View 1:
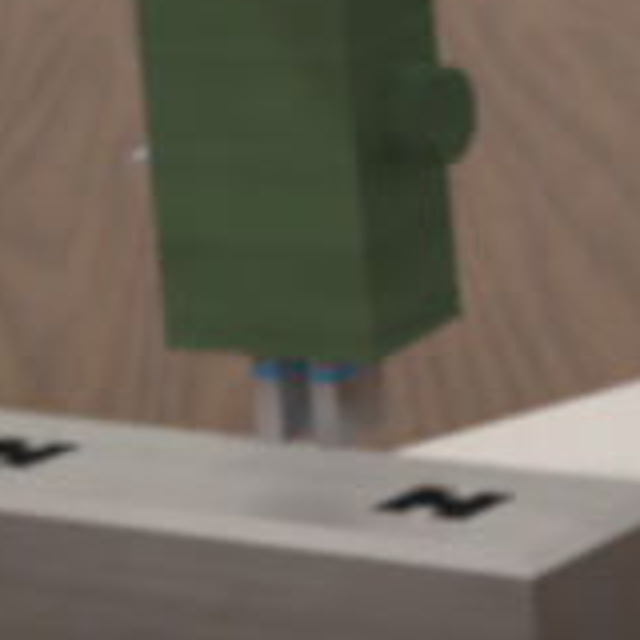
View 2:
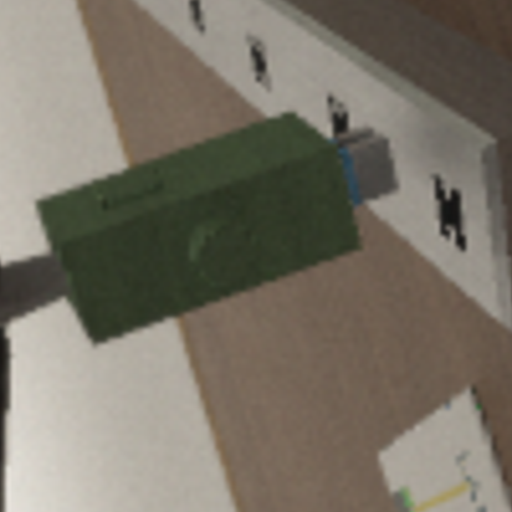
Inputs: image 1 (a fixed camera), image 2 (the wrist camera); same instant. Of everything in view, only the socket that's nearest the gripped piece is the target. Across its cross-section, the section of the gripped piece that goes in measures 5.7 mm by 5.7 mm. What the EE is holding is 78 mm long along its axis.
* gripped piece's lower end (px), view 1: (323, 434)
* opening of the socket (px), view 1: (442, 502)
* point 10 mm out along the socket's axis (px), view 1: (435, 330)
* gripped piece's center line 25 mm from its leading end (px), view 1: (286, 25)
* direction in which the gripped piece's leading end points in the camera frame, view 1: [0.09, 0.99, 0.05]
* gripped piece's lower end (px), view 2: (384, 156)
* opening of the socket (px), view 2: (449, 213)
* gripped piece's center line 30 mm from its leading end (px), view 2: (103, 257)
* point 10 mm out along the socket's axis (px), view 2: (352, 241)
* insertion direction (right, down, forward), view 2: [0.95, -0.28, 0.15]
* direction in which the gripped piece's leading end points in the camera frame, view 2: [0.93, -0.35, 0.11]
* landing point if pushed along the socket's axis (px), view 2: (406, 150)
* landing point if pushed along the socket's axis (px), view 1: (325, 472)
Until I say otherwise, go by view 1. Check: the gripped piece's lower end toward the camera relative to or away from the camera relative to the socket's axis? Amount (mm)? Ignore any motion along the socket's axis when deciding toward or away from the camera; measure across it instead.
away, 8.3 mm
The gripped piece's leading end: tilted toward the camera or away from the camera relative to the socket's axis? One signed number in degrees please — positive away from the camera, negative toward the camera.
+4
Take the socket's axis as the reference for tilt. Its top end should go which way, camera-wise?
Away from the camera.
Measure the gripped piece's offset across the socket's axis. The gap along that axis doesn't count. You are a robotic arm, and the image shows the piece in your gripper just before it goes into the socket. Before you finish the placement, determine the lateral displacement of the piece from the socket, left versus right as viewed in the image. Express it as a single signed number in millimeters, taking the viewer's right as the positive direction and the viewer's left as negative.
-6.9 mm
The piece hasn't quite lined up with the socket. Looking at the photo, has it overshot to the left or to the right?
It has overshot to the left.
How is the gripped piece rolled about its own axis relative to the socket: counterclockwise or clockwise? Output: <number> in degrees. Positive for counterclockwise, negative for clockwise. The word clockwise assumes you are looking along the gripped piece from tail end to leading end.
+2
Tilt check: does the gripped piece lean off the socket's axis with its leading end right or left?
right
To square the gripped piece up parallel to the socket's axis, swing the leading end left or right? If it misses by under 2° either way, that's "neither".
left
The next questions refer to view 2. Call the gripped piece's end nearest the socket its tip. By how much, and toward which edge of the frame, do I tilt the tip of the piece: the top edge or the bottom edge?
4° toward the bottom edge
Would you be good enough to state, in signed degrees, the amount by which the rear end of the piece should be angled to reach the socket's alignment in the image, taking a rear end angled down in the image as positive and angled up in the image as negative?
-4°
